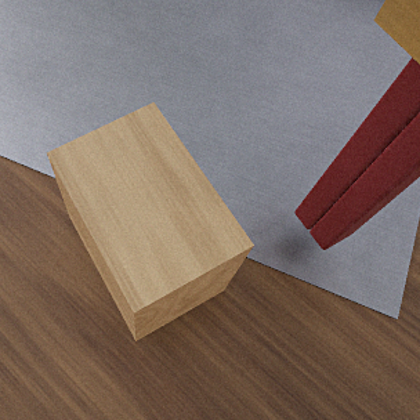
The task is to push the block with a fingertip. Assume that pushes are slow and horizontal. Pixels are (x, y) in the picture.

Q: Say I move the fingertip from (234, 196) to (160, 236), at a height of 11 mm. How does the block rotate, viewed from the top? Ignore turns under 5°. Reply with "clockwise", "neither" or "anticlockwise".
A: neither
